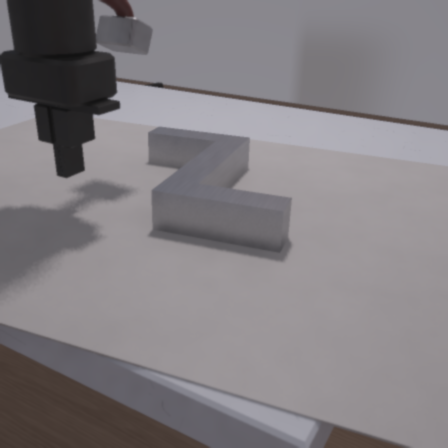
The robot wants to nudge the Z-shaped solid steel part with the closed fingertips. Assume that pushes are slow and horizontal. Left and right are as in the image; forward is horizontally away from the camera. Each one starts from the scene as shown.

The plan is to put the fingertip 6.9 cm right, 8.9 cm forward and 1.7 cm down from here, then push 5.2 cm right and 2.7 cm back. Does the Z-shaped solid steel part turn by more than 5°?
Yes.

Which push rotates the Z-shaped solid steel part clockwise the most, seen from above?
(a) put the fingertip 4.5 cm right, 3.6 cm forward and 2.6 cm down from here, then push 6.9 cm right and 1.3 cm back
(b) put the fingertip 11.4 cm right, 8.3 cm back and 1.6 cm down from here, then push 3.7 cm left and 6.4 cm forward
(b)

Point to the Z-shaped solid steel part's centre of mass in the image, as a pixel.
(207, 177)
